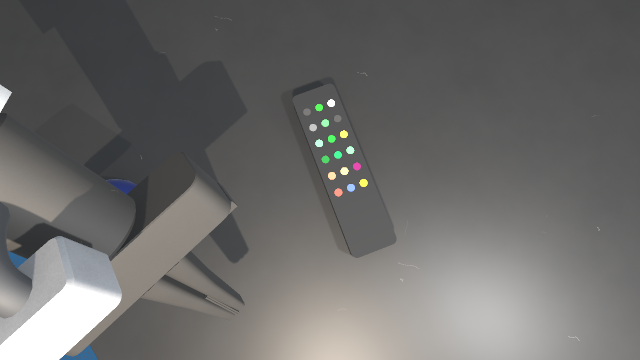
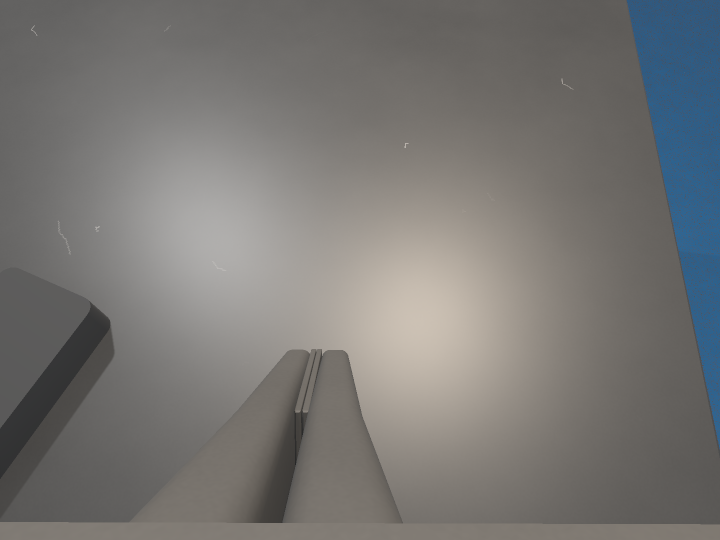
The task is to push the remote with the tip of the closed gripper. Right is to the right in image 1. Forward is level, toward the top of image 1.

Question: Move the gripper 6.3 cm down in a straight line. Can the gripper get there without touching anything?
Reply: No.
